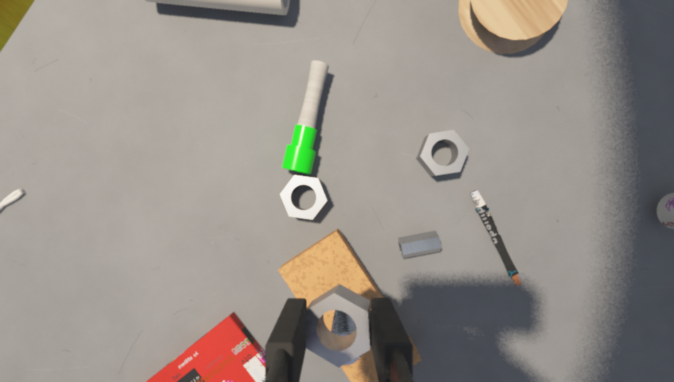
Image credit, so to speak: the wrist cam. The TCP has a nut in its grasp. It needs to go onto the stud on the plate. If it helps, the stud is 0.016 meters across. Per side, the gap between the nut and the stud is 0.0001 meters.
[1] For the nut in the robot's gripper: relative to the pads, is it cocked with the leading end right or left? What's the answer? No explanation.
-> right
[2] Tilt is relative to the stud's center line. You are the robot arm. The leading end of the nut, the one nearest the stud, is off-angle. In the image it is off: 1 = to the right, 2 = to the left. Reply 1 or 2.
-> 1
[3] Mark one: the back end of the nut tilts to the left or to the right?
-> left
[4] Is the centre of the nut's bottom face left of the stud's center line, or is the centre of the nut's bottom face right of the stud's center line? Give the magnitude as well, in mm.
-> 3 mm left
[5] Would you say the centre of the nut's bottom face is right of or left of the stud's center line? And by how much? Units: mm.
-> 3 mm left
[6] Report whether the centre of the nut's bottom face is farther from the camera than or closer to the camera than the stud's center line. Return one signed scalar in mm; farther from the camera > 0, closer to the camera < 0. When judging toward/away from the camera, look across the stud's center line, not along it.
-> -19
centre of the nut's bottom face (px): [341, 317]
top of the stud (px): [345, 349]
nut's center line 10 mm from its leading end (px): [337, 326]
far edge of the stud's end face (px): [344, 364]
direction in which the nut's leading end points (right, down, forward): [0.17, -0.01, 0.99]
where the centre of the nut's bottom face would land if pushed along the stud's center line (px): [342, 308]
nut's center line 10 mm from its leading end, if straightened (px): [340, 326]
